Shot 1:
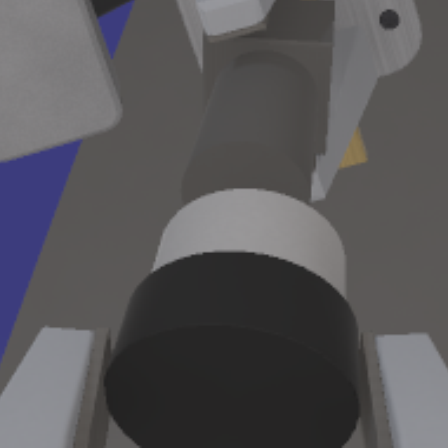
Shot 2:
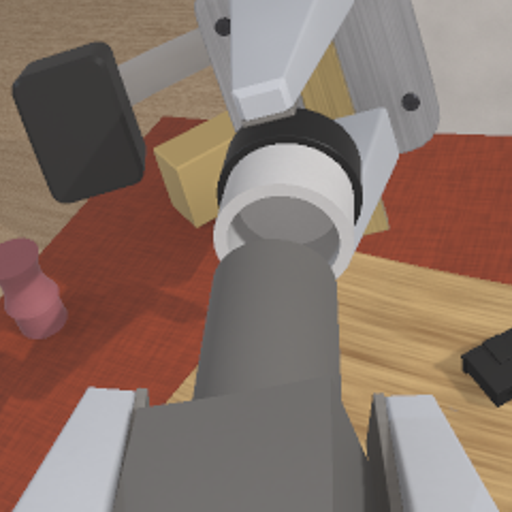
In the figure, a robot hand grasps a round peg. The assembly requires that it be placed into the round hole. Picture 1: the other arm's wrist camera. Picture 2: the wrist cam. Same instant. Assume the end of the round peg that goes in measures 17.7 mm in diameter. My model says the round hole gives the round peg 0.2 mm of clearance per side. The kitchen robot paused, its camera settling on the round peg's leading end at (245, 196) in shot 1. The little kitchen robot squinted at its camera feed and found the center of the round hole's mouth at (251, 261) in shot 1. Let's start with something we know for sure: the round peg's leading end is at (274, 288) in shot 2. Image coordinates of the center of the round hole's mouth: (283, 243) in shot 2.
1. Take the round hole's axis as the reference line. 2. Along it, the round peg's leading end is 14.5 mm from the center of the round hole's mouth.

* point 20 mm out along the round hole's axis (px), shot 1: (264, 171)
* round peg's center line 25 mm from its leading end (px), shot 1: (262, 112)
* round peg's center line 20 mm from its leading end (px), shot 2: (268, 388)
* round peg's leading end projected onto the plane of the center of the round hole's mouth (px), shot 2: (282, 231)
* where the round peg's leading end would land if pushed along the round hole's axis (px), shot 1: (233, 264)

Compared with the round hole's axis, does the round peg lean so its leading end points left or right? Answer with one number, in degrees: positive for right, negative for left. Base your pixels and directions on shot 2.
-2.7

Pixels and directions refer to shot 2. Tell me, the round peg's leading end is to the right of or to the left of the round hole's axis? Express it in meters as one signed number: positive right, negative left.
-0.0003

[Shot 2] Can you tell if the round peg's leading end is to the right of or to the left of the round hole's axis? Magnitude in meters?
0.0003 m left

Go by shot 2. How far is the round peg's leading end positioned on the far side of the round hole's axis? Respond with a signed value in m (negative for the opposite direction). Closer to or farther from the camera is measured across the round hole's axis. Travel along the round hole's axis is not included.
-0.0023

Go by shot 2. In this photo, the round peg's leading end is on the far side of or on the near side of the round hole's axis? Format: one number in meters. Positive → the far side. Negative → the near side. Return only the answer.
-0.0023
